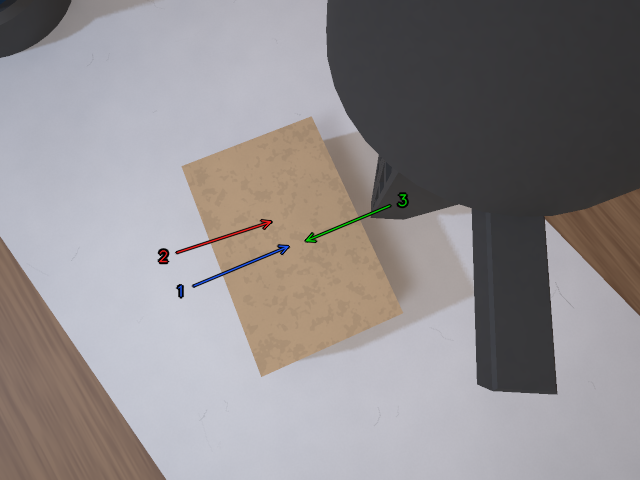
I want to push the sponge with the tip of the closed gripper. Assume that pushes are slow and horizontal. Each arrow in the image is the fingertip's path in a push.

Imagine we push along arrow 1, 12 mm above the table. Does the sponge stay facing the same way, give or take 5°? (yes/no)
yes
